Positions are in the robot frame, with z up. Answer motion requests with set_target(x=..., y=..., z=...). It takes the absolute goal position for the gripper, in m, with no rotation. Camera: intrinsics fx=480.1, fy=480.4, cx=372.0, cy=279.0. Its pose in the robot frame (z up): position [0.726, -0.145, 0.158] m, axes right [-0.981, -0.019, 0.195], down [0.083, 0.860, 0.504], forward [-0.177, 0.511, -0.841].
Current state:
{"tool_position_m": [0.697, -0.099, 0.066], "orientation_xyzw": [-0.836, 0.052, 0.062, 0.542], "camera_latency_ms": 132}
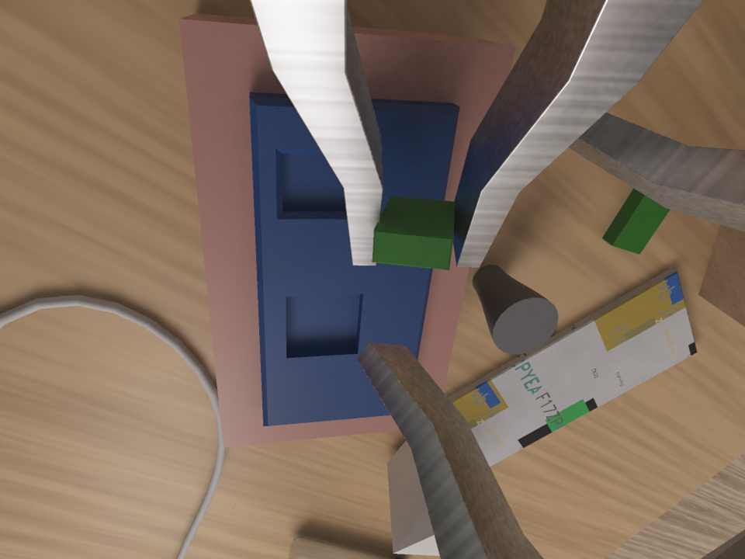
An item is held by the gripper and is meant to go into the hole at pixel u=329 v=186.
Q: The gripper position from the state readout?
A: [0.697, -0.099, 0.066]
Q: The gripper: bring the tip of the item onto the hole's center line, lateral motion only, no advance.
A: set_target(x=0.716, y=-0.102, z=0.066)
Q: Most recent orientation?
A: [-0.836, 0.052, 0.062, 0.542]
